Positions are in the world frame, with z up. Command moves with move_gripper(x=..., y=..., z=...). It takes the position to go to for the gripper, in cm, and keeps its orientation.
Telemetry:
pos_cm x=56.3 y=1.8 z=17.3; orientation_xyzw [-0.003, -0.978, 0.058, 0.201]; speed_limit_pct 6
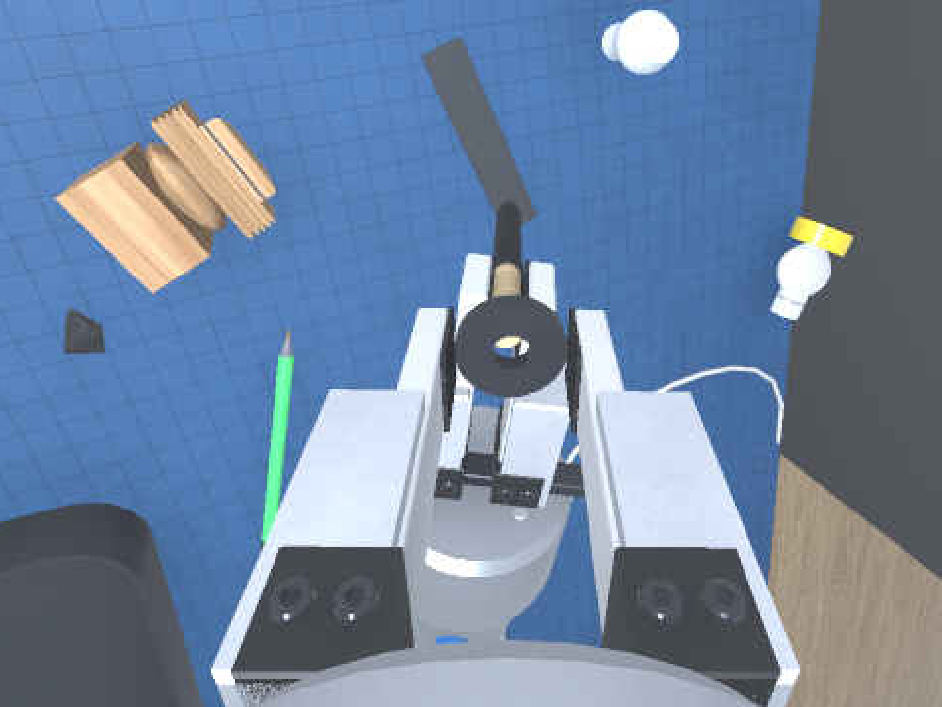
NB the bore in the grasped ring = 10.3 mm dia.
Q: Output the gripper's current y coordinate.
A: 1.8 cm
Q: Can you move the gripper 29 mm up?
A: move_gripper(x=56.3, y=1.8, z=20.2)
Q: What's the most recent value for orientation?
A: [-0.003, -0.978, 0.058, 0.201]
